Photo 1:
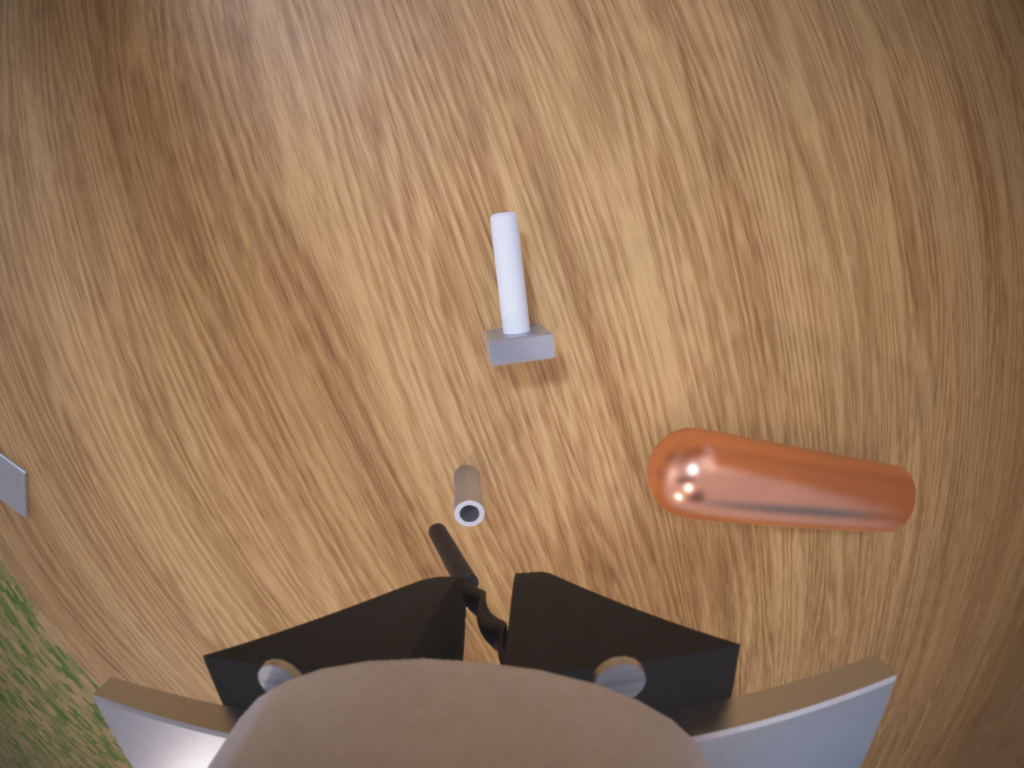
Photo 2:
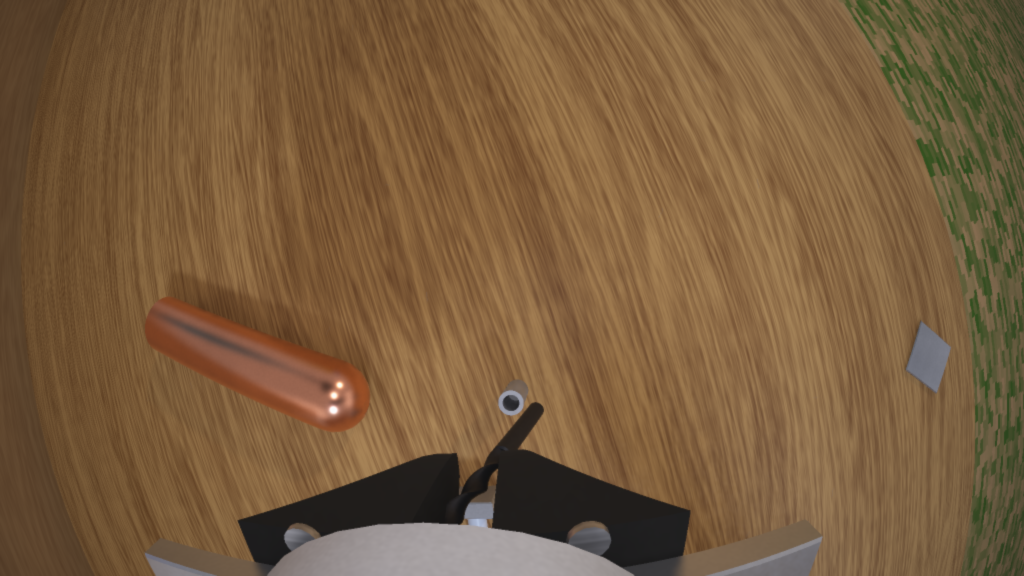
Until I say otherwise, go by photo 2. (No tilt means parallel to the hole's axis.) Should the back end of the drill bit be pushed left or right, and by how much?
Right, 13°

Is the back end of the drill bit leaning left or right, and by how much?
Left, 13°

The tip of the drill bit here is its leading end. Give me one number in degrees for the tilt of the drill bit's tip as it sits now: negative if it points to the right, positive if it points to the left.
-13°

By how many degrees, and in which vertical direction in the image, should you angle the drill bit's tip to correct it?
9° down

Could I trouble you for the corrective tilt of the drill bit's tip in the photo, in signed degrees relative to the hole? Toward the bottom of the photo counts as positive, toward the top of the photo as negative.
+9°

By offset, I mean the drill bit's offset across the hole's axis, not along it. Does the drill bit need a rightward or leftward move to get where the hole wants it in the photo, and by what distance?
Leftward, 9.4 mm

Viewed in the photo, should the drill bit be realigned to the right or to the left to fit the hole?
Left
